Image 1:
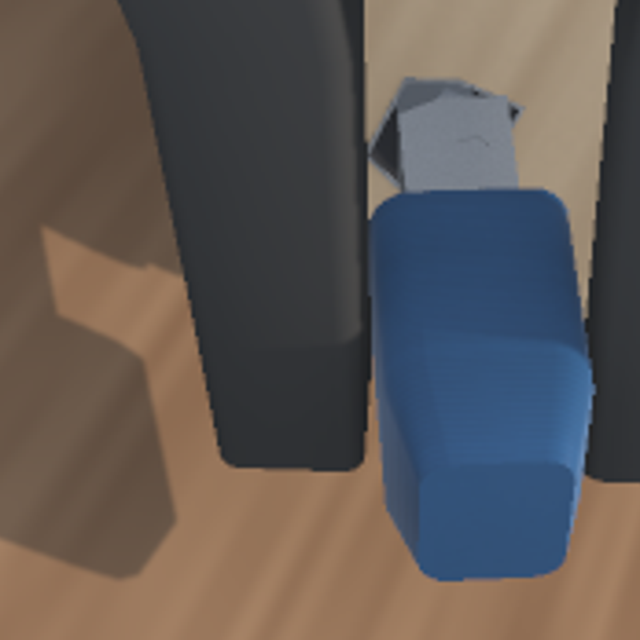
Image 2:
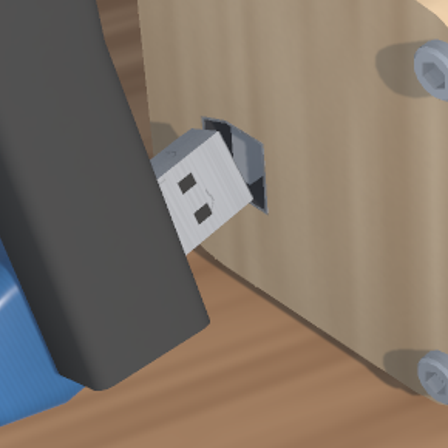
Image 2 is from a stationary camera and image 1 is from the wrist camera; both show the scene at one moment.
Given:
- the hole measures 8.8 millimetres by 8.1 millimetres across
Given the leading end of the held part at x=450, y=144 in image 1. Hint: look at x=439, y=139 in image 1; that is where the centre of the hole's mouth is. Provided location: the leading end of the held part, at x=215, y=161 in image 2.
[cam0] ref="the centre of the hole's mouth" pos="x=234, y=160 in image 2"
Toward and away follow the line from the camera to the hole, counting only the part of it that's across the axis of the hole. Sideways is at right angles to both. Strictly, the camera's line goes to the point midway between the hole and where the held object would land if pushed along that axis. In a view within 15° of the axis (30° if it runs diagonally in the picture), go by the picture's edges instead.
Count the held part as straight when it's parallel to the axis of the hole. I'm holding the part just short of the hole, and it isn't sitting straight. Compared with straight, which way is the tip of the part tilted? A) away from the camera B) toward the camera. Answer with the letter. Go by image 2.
B

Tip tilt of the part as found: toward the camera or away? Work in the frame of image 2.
As found, the tip is tilted 3° toward the camera.

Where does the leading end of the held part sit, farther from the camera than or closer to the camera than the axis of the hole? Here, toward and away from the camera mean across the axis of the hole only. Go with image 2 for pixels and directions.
closer

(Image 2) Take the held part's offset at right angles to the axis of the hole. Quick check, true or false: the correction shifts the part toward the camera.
False

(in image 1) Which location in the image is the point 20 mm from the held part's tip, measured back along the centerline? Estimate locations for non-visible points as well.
x=476, y=365

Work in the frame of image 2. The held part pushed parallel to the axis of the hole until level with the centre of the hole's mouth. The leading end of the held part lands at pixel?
x=233, y=148

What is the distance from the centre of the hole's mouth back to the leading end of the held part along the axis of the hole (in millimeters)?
2.4

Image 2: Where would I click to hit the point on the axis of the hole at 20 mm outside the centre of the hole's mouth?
x=77, y=270

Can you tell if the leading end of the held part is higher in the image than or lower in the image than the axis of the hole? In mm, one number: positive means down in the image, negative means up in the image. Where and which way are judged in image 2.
-1.0

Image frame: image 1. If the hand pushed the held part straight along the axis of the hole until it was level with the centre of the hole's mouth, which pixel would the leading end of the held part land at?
x=447, y=122

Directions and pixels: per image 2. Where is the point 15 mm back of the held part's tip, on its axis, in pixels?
x=100, y=253

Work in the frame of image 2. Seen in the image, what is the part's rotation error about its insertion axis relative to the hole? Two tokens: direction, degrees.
anticlockwise 27

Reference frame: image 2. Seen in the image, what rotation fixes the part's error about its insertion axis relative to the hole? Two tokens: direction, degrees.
clockwise 27

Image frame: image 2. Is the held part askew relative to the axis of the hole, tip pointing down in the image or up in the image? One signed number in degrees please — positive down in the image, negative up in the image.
-4

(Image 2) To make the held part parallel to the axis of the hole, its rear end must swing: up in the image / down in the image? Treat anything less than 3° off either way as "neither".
up

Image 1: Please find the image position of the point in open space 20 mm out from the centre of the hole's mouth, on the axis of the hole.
x=469, y=337

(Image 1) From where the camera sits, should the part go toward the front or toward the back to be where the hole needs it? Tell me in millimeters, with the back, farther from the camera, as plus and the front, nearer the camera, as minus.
+1.2 mm

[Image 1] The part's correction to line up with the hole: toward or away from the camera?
Away
